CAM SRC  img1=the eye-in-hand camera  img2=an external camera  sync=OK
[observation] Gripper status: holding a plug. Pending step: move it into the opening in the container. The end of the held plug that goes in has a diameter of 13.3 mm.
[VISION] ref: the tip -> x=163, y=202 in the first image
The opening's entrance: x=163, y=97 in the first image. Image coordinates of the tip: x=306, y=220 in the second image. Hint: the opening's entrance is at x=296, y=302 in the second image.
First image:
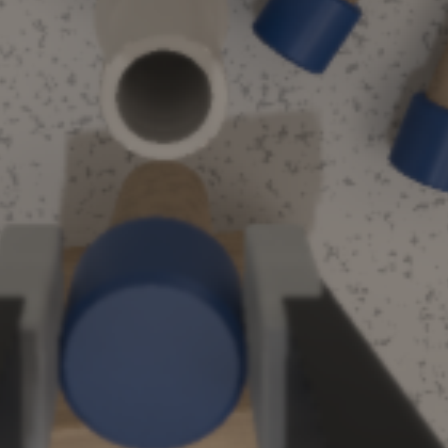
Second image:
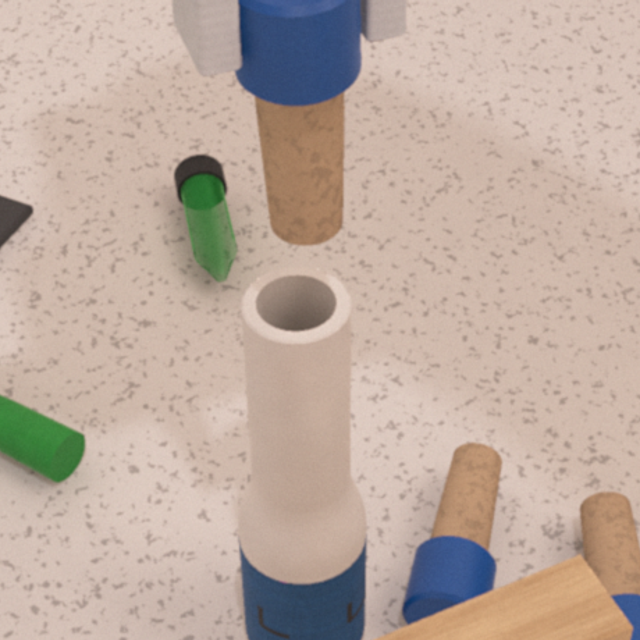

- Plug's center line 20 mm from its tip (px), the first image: x=159, y=261
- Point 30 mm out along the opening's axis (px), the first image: x=165, y=155
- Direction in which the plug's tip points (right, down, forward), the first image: [0.03, -0.18, 0.98]
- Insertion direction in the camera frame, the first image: [0.00, -0.17, 0.99]
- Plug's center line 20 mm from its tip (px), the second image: x=301, y=123
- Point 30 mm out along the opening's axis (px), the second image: x=292, y=169
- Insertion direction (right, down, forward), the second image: [-0.01, 0.70, 0.71]
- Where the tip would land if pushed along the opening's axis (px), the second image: x=308, y=332
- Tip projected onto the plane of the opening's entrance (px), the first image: x=162, y=147

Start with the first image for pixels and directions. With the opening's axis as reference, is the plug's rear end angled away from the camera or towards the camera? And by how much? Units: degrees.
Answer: 0.8° away

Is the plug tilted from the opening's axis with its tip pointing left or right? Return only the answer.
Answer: Right

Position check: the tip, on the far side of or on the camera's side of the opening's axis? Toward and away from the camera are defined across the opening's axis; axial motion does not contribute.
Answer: Far side

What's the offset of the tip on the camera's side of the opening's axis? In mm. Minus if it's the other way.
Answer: -7.6

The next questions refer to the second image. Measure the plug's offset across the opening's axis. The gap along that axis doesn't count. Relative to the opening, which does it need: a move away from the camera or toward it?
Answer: away

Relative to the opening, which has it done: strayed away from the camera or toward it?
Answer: toward
